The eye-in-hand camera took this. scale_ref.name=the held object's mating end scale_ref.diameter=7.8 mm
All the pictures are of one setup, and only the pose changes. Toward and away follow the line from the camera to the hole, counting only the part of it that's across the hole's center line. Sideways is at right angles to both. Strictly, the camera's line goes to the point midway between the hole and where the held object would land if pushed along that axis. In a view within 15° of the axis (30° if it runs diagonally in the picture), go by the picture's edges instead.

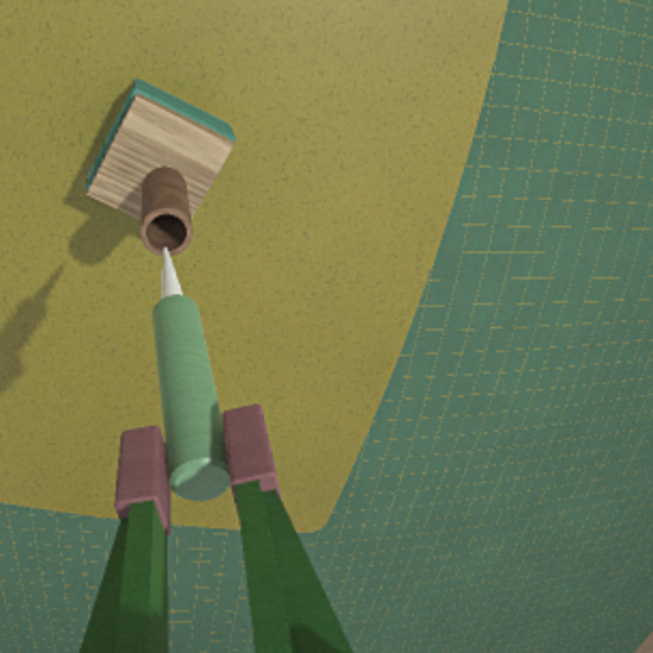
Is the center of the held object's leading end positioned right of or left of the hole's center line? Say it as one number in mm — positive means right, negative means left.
-1
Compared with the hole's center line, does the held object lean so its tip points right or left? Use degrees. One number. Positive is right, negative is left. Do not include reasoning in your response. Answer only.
-3
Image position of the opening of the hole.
(166, 232)

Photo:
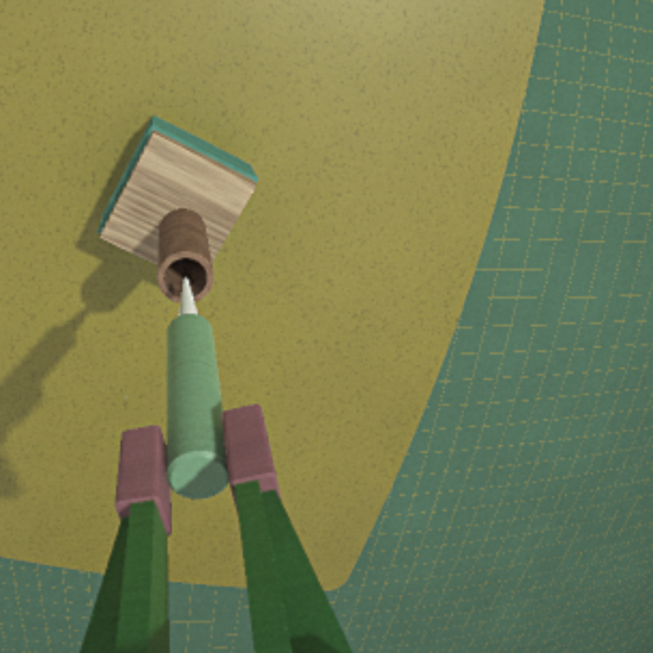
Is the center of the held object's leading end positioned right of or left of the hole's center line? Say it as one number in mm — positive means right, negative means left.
0
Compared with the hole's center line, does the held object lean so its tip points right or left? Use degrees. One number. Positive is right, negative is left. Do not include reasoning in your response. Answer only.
0
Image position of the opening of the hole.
(185, 278)

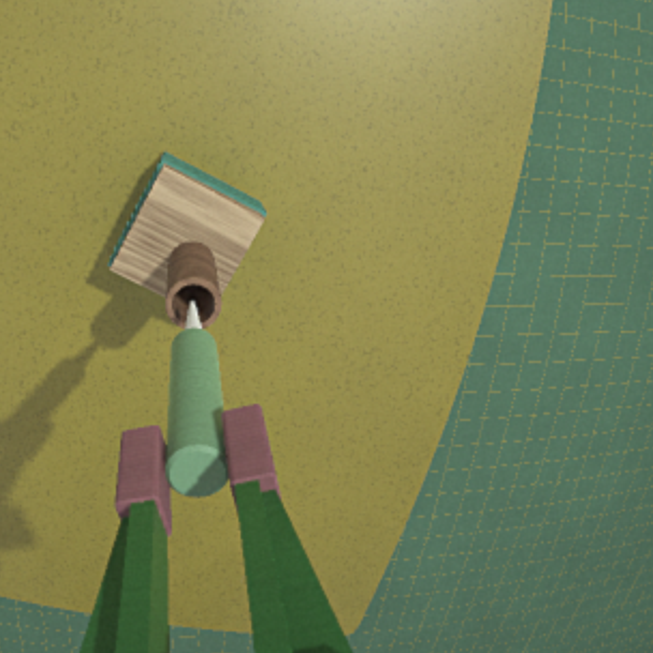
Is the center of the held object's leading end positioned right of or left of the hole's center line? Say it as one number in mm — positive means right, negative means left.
0
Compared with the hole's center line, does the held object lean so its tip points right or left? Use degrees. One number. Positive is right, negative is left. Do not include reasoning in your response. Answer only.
0
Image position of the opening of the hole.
(193, 304)

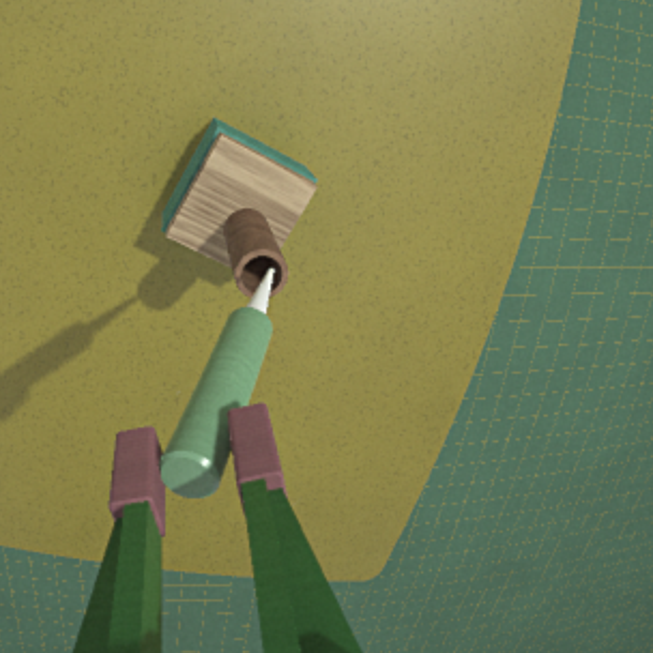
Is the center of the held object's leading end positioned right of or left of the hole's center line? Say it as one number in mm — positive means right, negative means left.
4
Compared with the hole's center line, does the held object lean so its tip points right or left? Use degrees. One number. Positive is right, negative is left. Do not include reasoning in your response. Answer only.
18
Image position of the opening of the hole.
(261, 275)

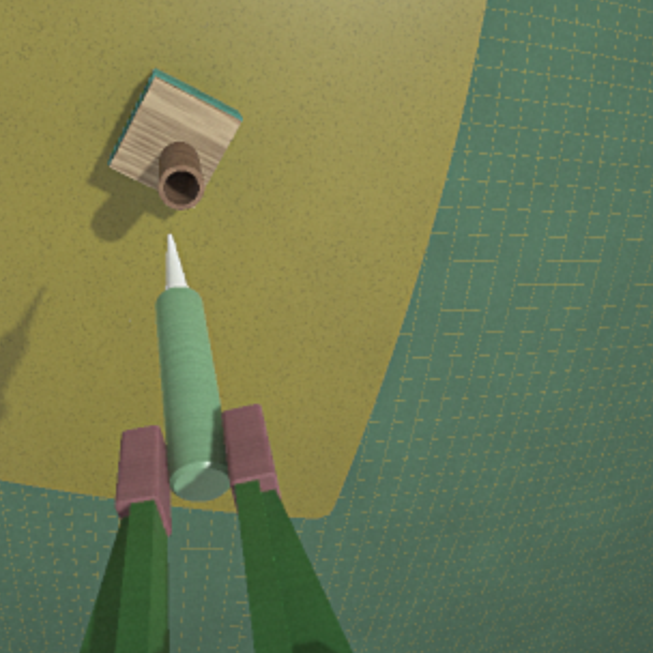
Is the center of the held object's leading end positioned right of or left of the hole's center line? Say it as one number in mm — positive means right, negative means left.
-5
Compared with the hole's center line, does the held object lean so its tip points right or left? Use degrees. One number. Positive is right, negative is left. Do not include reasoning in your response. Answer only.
-3
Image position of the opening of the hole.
(181, 188)
